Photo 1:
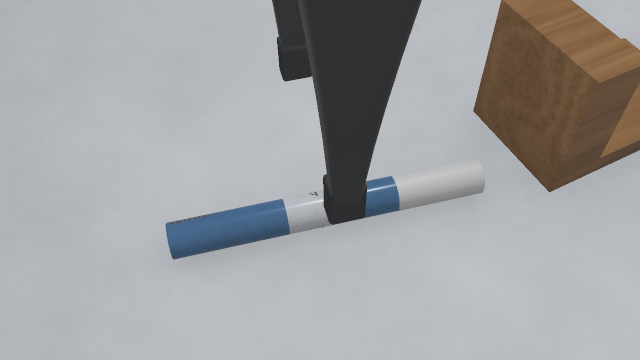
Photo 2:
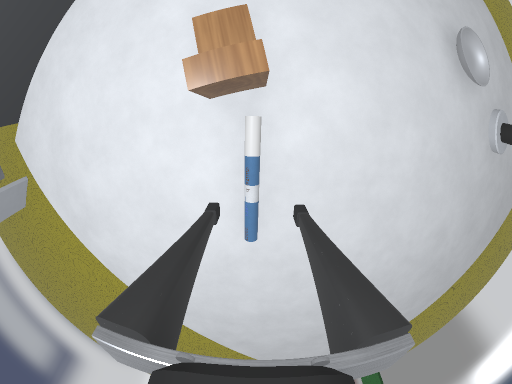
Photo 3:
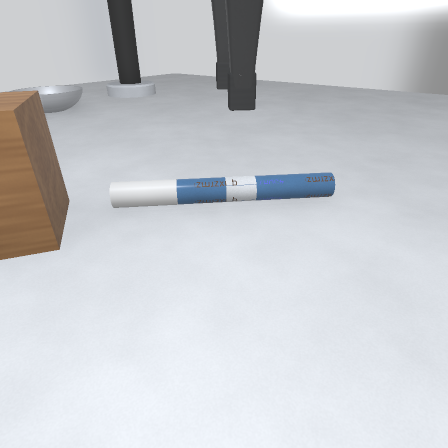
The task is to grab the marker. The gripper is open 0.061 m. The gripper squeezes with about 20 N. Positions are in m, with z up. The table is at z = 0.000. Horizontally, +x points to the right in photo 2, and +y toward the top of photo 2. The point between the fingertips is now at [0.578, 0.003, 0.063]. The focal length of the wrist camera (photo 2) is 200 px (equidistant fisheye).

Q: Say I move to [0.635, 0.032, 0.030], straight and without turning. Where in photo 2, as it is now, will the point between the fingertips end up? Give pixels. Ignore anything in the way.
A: [316, 167]

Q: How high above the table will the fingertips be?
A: 0.030 m

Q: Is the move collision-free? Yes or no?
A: Yes

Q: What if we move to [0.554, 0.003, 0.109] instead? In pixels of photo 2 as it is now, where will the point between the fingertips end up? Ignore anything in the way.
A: [217, 241]

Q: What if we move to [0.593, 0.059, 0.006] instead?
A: [272, 135]

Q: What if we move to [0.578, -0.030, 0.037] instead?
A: [257, 229]

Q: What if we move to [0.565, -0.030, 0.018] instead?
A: [245, 220]

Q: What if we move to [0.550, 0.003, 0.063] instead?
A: [223, 209]

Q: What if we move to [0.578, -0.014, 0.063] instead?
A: [256, 228]

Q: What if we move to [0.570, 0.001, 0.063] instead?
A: [247, 212]

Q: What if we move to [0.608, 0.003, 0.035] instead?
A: [288, 197]
